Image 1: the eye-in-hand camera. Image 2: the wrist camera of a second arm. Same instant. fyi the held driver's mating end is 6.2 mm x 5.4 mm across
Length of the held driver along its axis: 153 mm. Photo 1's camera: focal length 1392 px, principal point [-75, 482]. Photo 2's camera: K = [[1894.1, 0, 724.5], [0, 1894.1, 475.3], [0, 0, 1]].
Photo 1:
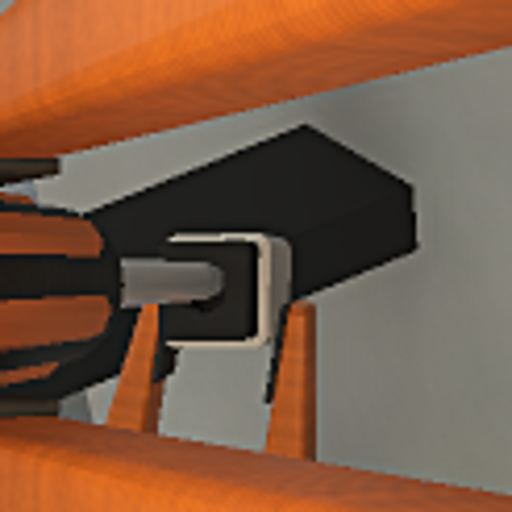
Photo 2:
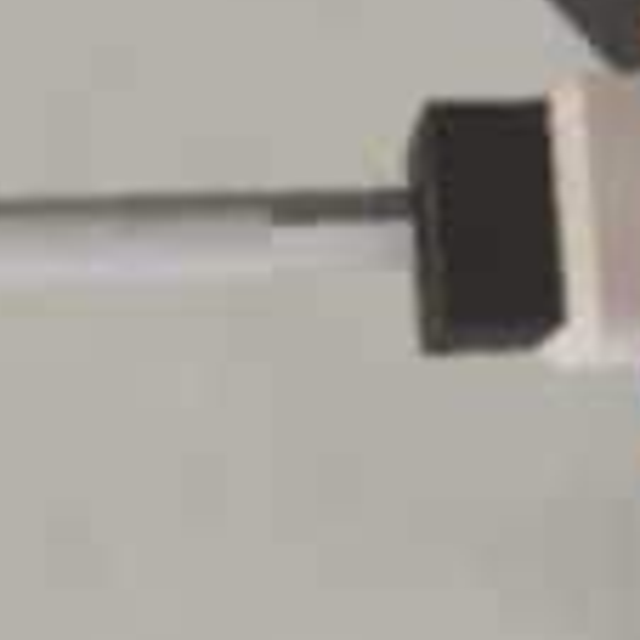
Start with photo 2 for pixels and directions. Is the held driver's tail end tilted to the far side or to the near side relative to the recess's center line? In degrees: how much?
near side, 1 deg

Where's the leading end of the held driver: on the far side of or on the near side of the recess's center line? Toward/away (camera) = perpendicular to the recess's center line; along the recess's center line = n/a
far side

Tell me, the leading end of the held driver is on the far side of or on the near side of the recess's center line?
far side

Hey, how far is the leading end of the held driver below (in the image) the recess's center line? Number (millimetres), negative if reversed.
-0.5

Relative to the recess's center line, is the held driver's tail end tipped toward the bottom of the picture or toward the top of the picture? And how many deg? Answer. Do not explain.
0 deg

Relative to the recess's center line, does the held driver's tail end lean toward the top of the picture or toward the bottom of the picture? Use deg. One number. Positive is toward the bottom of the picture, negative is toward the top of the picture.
0

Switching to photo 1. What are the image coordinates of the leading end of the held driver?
[206, 280]

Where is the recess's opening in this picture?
[202, 291]

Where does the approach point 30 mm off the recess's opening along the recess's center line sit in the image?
[155, 290]

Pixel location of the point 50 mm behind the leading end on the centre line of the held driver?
[122, 283]

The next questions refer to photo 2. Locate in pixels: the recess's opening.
[421, 235]

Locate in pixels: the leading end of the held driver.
[415, 229]

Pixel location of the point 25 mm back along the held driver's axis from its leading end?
[38, 243]

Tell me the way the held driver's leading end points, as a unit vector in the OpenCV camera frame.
[0.96, -0.07, 0.26]

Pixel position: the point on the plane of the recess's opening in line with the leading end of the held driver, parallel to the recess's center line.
[418, 229]

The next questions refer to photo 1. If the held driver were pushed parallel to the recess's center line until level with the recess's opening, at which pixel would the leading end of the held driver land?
[206, 280]

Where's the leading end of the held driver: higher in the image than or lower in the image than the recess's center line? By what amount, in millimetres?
higher, 1.7 mm

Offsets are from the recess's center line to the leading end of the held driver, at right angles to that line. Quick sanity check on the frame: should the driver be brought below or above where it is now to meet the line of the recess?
Below

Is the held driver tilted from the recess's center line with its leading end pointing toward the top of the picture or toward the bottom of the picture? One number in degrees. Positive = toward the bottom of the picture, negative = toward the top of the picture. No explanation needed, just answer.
-1
